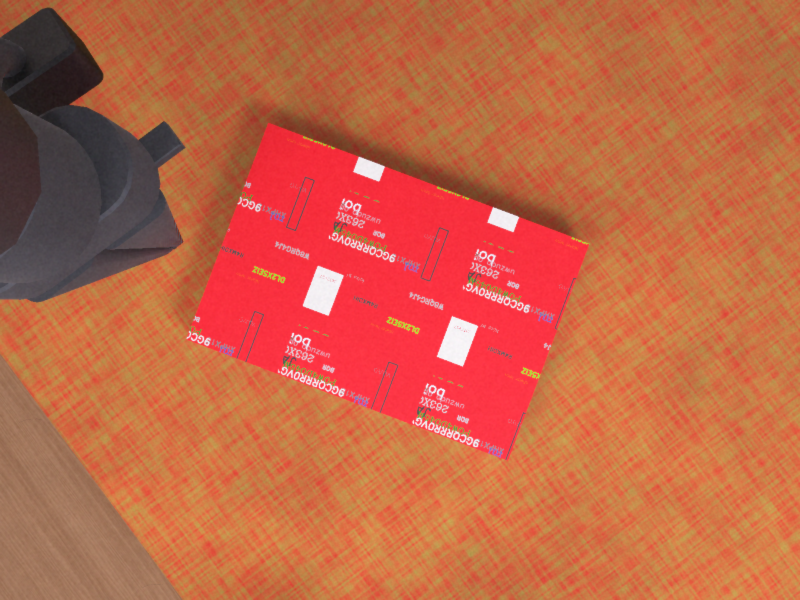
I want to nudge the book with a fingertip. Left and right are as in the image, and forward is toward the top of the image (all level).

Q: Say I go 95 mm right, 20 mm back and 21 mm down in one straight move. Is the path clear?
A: Yes
